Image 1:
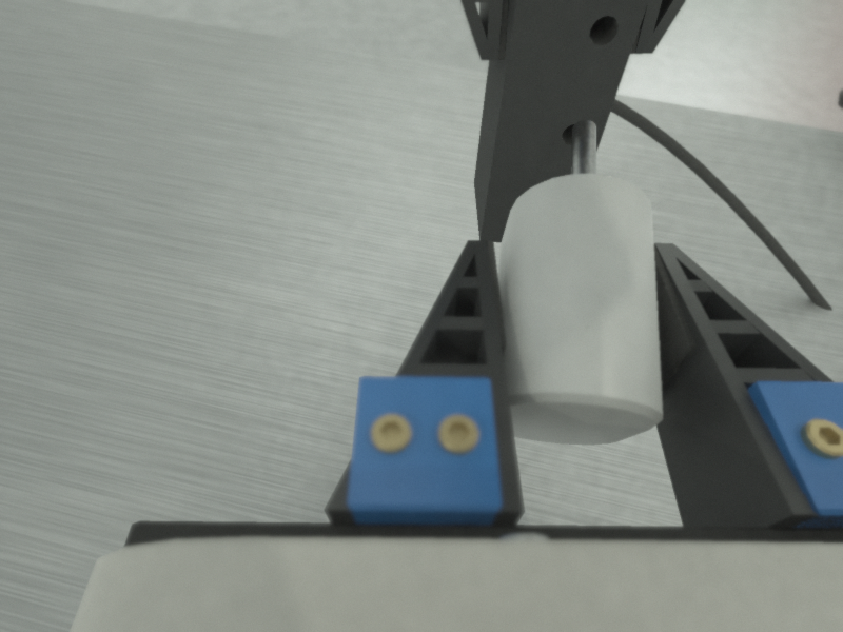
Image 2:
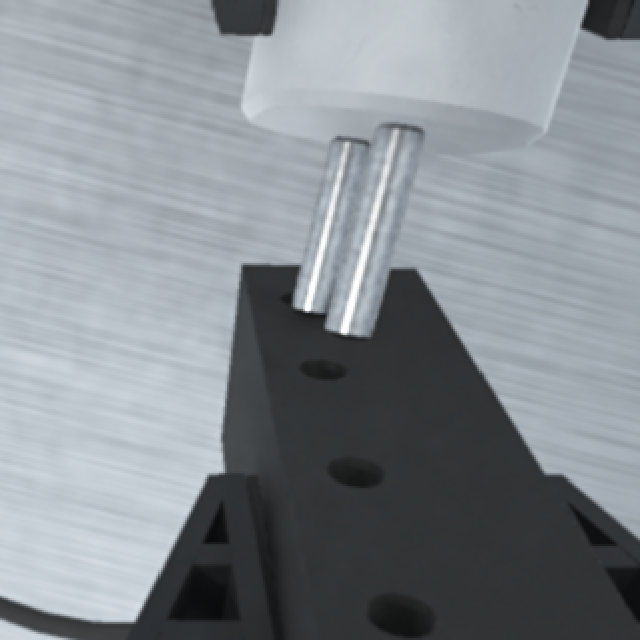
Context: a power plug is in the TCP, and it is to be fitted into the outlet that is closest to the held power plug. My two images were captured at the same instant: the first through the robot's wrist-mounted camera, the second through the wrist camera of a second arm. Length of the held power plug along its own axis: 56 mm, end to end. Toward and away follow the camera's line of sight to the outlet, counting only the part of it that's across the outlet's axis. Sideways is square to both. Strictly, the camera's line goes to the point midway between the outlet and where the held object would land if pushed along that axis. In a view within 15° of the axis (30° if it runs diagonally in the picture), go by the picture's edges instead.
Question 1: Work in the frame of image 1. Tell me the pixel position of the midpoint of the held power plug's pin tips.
(570, 159)
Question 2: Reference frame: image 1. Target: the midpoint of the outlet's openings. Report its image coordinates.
(562, 173)
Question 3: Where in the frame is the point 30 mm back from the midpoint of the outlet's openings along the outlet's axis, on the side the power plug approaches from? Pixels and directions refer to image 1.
(590, 271)
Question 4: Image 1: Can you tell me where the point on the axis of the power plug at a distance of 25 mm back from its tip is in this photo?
(567, 263)
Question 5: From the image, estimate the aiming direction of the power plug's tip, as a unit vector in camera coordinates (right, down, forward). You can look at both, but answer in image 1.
[0.13, -0.92, 0.38]
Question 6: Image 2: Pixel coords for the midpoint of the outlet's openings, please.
(311, 332)
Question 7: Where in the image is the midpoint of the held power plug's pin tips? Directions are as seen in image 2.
(326, 324)
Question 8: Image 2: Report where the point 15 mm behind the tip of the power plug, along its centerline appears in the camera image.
(366, 165)
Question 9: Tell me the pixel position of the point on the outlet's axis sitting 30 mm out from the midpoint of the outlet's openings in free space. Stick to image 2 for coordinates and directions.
(367, 10)
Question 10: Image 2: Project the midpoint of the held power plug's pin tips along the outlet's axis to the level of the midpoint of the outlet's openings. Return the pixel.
(320, 353)
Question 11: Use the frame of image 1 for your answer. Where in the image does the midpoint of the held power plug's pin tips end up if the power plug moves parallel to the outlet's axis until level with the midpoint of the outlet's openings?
(567, 151)
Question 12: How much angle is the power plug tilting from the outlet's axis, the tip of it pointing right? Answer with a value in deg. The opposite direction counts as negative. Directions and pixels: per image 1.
13
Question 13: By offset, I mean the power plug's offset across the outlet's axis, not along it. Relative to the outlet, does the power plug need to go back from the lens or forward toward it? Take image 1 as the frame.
Back from the lens, 5 mm.
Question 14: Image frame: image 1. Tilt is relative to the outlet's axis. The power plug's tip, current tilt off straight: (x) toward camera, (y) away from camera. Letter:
x
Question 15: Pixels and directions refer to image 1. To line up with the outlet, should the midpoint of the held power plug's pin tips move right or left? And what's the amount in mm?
Left, 2 mm
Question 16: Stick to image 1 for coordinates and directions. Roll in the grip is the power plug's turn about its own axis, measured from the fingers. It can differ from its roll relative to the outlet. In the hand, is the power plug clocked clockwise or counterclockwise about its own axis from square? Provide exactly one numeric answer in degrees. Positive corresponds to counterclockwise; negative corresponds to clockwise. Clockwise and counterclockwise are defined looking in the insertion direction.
1
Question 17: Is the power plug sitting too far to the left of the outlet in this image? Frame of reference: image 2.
No
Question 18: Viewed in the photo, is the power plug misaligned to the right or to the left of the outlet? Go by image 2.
Right
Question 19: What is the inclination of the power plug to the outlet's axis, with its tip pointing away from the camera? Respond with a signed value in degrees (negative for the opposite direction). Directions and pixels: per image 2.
-17
